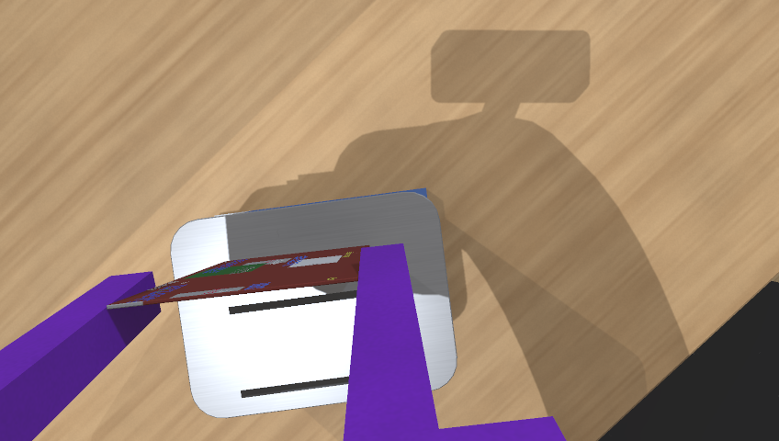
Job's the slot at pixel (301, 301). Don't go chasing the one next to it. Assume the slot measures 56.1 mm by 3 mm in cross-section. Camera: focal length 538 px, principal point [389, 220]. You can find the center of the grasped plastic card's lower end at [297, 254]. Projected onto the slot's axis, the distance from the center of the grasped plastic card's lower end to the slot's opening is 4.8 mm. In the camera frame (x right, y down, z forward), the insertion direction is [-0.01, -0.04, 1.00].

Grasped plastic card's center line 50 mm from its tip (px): [268, 271]
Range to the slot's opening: 21.1 cm
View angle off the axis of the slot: 14°
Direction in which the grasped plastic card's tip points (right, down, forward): [-0.01, -0.03, 1.00]
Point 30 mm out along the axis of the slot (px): [287, 318]
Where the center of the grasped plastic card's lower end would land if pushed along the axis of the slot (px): [299, 252]
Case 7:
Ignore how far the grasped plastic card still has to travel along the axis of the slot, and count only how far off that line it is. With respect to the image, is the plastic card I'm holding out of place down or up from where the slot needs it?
up
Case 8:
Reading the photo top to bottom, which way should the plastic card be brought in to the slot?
Toward the bottom
